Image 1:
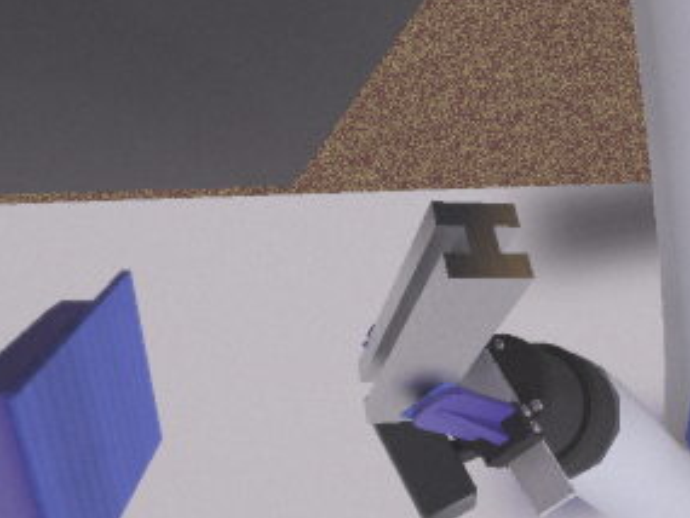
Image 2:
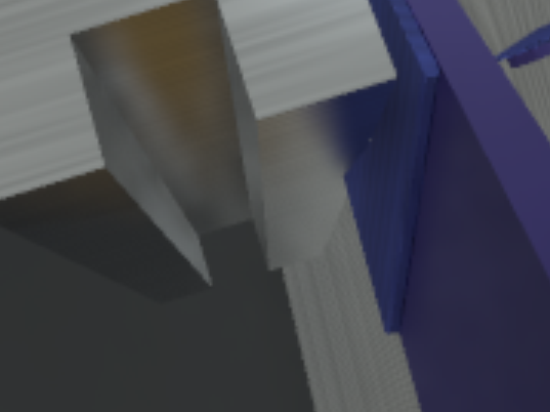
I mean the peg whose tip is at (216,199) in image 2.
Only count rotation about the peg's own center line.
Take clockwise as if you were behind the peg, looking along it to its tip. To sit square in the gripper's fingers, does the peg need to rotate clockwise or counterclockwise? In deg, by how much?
Clockwise, 16 degrees
